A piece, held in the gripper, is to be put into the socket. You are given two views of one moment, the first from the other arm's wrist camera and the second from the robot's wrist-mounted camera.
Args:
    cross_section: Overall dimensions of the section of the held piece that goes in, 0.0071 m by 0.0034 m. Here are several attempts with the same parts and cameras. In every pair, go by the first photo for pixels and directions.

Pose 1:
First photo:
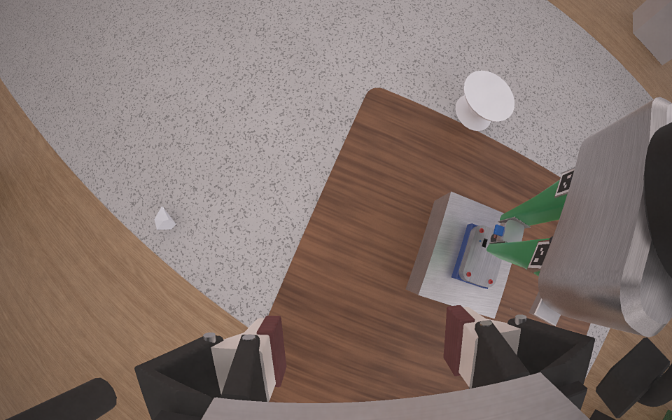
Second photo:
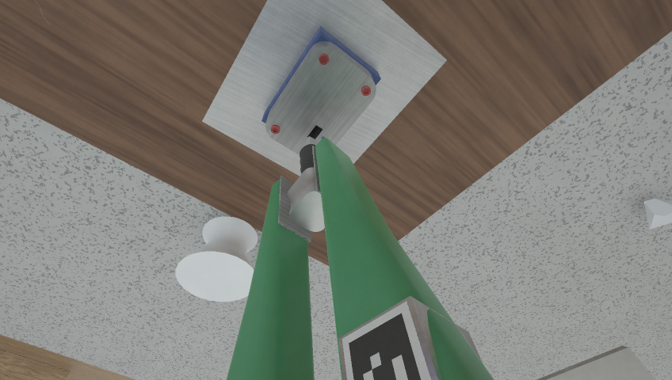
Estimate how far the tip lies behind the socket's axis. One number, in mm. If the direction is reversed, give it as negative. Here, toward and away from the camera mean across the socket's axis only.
3

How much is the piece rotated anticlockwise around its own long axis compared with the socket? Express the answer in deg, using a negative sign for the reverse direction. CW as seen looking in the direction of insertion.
1

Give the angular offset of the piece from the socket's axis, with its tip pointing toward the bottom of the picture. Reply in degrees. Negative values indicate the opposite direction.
4

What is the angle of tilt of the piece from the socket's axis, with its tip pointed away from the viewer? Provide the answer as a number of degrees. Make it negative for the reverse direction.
6

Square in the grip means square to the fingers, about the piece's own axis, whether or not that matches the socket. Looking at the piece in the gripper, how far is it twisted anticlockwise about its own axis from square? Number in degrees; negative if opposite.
10

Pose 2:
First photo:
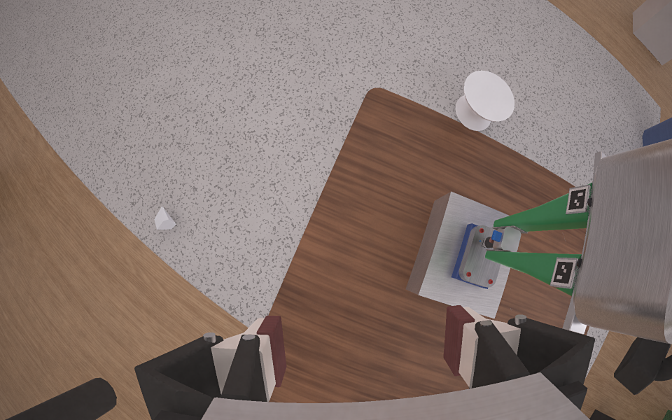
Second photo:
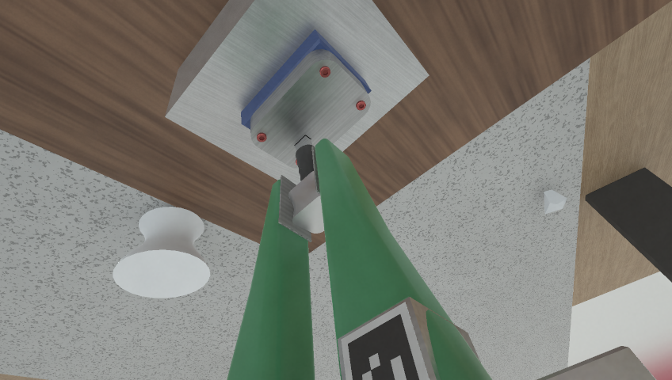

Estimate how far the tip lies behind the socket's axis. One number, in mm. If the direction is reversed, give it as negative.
0

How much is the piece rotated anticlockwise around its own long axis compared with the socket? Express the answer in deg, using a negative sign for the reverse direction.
0

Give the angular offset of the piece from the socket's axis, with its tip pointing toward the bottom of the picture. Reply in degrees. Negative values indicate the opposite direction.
0

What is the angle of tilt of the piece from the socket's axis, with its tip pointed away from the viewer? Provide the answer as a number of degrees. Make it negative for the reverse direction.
0

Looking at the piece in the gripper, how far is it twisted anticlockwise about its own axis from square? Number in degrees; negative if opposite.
0

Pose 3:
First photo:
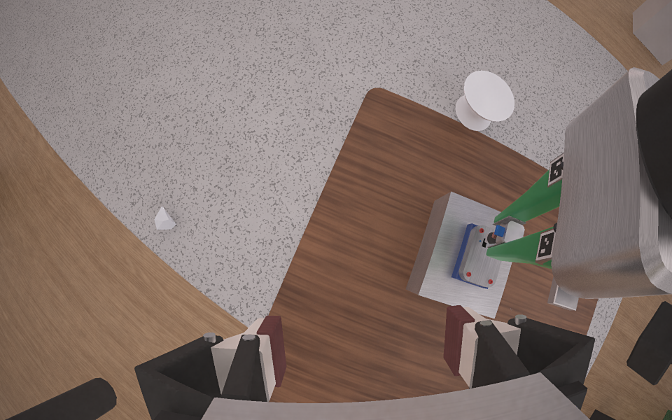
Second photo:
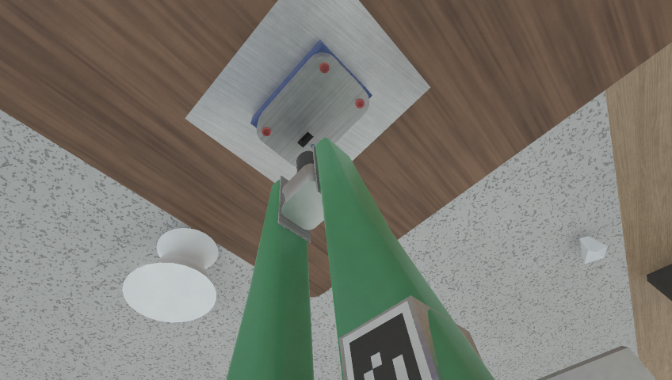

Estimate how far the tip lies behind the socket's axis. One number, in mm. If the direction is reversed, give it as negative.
-1

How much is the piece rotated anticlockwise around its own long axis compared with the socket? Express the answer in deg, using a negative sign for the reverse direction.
0

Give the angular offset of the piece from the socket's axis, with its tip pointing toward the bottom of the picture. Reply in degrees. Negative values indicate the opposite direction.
0

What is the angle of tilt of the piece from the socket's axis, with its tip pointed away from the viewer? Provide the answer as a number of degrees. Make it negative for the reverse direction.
0

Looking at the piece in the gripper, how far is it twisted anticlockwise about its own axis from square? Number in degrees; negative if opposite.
1

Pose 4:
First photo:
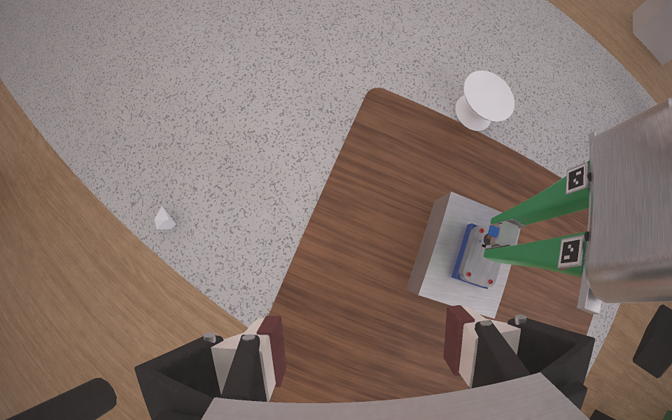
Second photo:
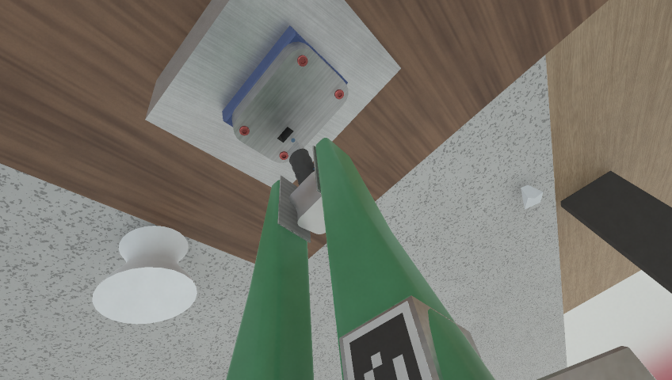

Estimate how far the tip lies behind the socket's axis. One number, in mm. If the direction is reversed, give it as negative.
-4

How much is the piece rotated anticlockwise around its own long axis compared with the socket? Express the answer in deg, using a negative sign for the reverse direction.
0

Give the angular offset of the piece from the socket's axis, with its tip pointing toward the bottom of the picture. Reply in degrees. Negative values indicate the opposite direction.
2

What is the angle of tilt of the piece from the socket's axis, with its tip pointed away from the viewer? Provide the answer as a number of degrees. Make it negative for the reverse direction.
3

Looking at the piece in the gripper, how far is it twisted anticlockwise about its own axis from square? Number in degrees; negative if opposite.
0

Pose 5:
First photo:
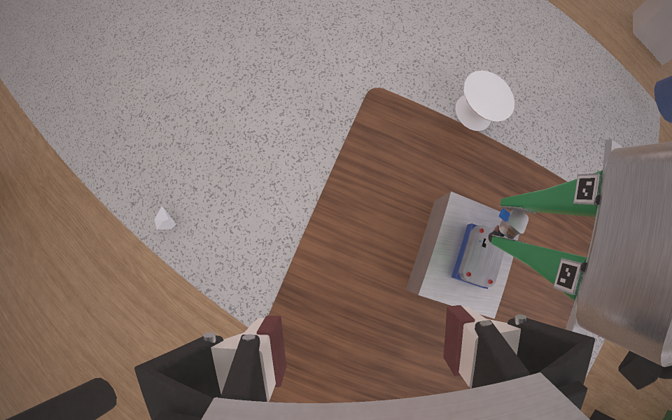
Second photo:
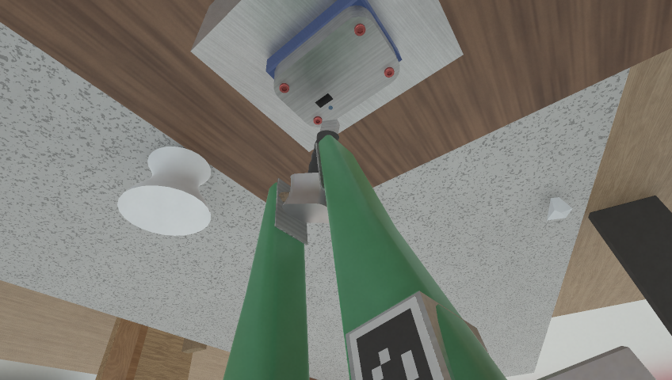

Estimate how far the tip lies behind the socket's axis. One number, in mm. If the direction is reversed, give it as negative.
-4

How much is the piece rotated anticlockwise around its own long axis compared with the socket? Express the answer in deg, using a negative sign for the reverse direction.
-17

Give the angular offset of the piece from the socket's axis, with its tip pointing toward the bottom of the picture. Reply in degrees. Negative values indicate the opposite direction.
16

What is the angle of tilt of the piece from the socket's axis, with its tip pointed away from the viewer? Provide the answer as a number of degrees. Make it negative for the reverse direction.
-8

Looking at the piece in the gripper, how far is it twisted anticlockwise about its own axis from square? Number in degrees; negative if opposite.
-24

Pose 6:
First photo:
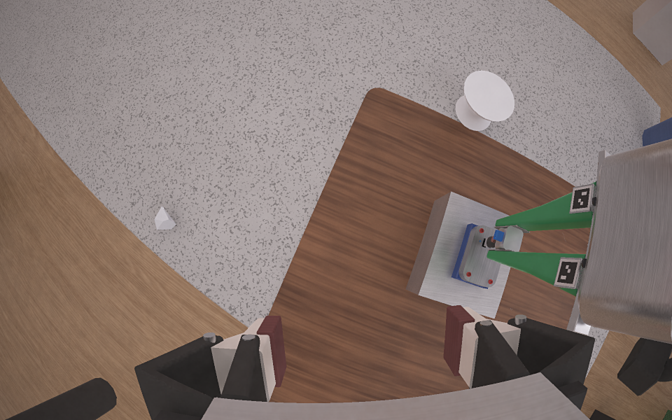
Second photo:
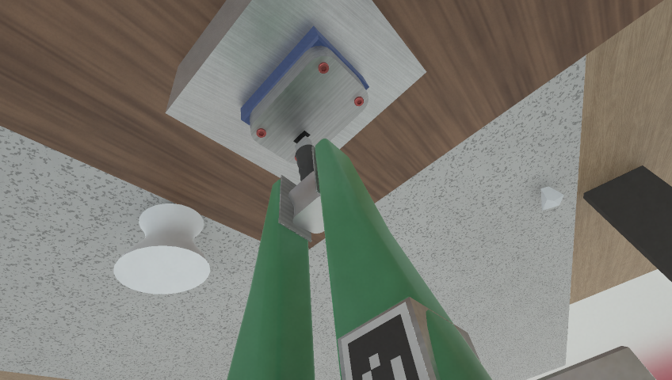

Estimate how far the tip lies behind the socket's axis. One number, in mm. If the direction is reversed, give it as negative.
0

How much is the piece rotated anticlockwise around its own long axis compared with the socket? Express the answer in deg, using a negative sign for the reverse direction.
0

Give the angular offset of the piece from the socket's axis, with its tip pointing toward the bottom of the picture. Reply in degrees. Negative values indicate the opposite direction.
0

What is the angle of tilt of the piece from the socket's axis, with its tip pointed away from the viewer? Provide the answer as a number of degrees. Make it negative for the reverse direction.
0

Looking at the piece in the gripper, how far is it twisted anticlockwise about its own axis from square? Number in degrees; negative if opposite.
0
